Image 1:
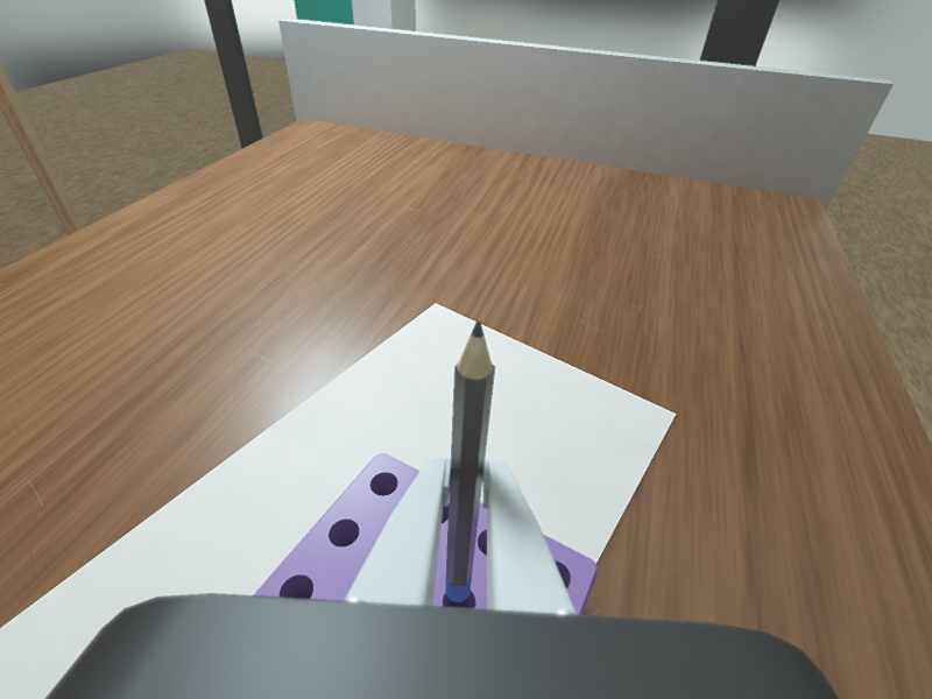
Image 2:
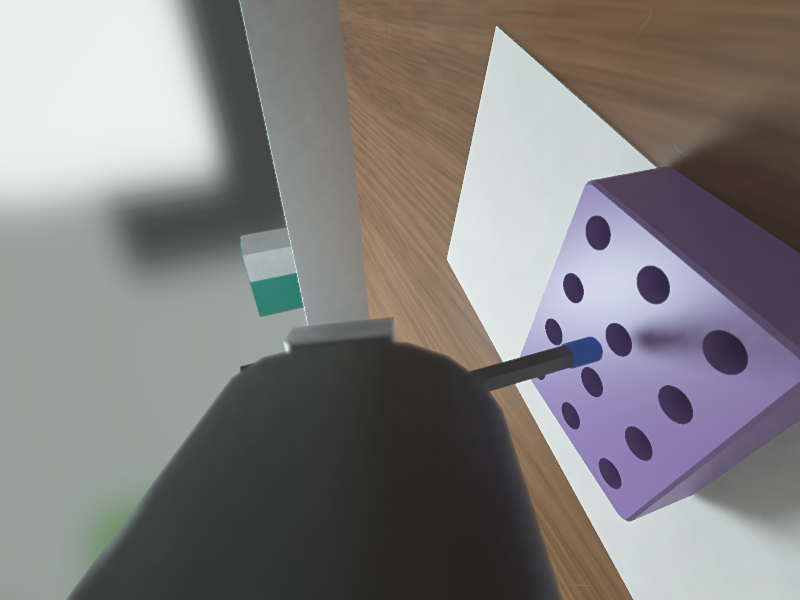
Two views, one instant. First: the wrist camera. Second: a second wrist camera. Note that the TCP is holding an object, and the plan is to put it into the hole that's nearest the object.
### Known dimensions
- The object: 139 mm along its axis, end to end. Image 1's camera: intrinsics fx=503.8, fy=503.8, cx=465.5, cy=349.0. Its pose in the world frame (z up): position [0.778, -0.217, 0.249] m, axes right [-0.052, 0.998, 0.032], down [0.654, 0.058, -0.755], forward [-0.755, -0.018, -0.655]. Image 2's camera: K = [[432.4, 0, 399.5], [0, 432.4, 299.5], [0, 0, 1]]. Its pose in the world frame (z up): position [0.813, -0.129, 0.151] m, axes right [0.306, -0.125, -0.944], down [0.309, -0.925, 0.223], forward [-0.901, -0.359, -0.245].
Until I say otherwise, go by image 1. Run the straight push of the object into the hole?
Yes. It's lined up and straight, so push it straight in.
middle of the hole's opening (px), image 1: (459,602)
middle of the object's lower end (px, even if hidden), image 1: (457,590)
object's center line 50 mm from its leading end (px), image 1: (462,526)
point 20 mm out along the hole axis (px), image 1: (460,580)
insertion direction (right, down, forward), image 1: [-0.03, 0.75, 0.66]
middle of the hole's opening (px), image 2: (618,339)
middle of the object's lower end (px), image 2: (595,348)
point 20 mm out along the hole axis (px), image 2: (576,352)
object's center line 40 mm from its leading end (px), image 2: (506,373)
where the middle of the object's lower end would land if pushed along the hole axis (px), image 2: (617,341)
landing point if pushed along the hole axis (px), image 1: (457,601)
